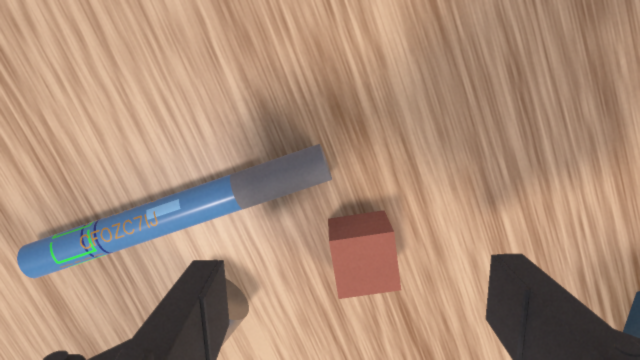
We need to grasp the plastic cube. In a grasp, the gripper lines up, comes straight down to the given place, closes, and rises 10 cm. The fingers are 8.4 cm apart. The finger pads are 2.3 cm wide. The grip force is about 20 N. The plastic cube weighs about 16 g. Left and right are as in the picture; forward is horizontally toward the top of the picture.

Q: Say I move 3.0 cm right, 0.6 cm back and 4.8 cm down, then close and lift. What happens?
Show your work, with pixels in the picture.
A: Open fingertips: [321, 247] and [512, 243]
Their height above the table: 1.0 cm
Way in: clear.
The fingers overlap it by 1.6 cm from their tips.
Width at the pads: 2.5 cm
Once gripped, the pads press on it head-on.
Weight: about 16 g
Center of mass: [362, 252], 0.3 cm horizontally from the middle of where it's gripped
The pads can hold that.
Answer: It's held firmly, and lifts cleanly.

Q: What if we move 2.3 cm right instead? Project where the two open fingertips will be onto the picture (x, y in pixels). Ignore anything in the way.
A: [298, 292] and [559, 287]
